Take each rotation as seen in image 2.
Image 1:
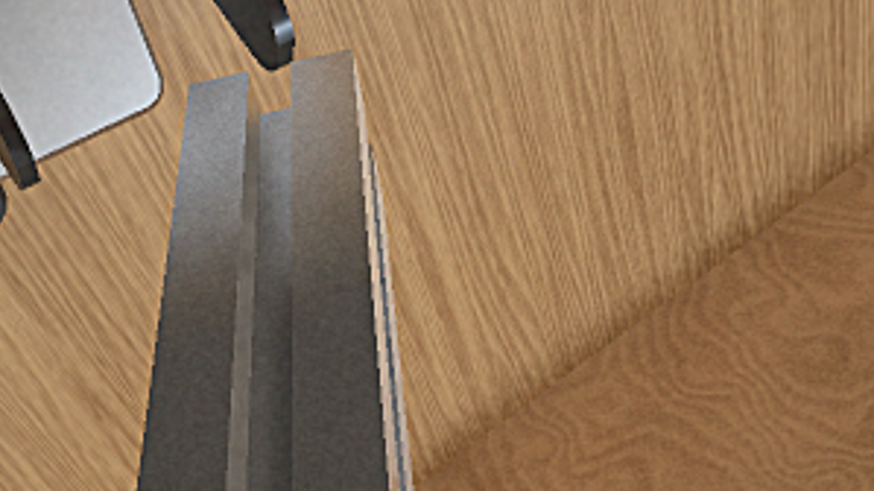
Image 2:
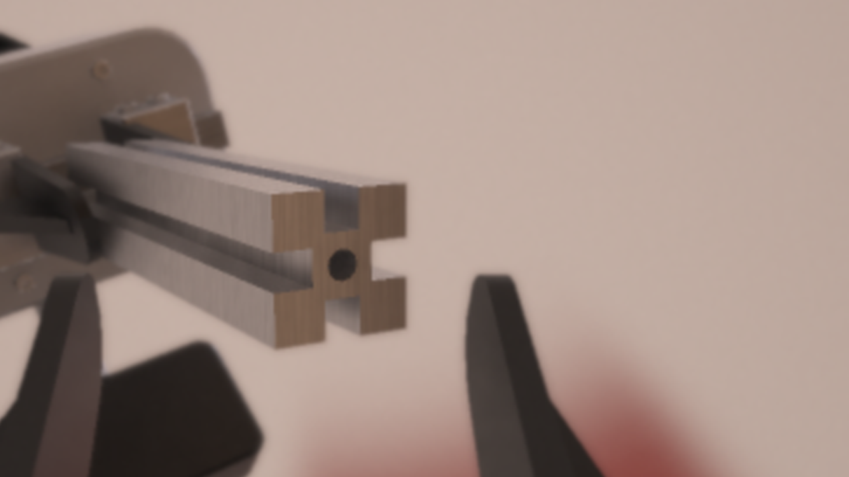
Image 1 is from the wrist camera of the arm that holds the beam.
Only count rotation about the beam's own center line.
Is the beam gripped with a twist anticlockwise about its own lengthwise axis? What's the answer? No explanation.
No
